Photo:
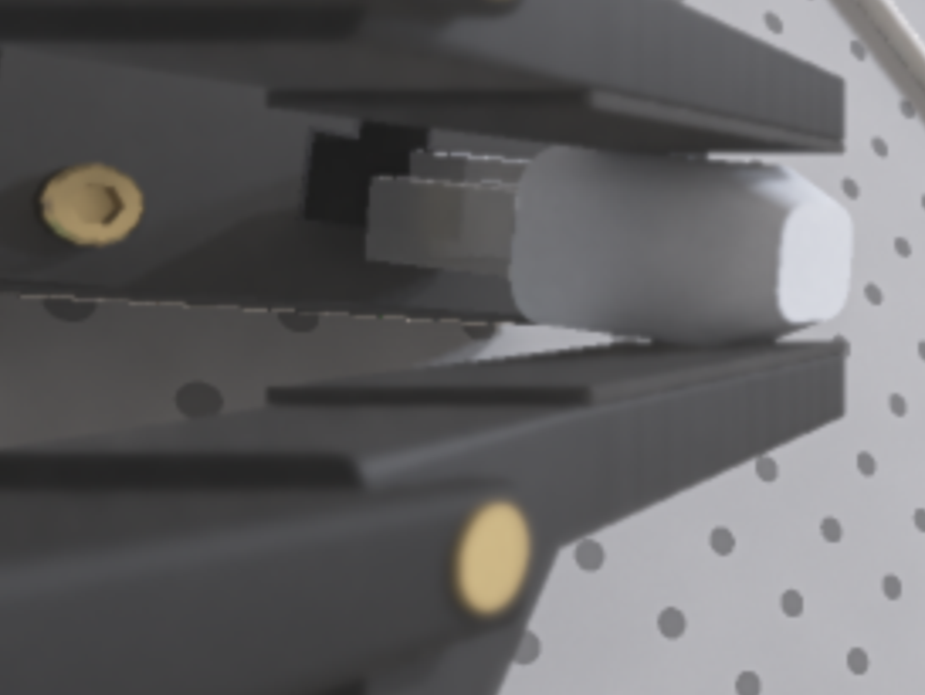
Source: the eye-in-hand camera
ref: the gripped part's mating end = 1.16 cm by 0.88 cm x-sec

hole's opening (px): [388, 186]
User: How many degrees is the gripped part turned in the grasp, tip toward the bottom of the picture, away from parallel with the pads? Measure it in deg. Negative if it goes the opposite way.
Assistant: -6
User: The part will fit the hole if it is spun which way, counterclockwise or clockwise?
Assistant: clockwise
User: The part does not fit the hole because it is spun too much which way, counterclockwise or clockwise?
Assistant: counterclockwise
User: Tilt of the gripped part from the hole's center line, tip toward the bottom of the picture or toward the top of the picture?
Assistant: up
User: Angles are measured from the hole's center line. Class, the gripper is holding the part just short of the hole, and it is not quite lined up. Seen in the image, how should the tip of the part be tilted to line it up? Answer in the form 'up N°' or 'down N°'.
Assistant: down 6°
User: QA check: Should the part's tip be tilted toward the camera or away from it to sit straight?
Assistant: The tip should be tilted 10° away from the camera.
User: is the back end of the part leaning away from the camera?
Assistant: yes
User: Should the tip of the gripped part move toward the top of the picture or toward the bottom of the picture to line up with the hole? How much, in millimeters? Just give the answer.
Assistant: 3 mm up
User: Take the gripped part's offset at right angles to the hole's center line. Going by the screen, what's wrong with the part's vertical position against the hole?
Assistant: It's low
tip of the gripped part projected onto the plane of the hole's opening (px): [411, 218]
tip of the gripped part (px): [431, 218]
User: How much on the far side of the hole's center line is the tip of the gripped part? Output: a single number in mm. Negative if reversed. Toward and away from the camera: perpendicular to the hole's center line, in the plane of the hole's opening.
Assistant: 2
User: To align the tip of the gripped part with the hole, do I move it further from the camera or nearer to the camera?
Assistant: nearer
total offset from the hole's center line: 3 mm
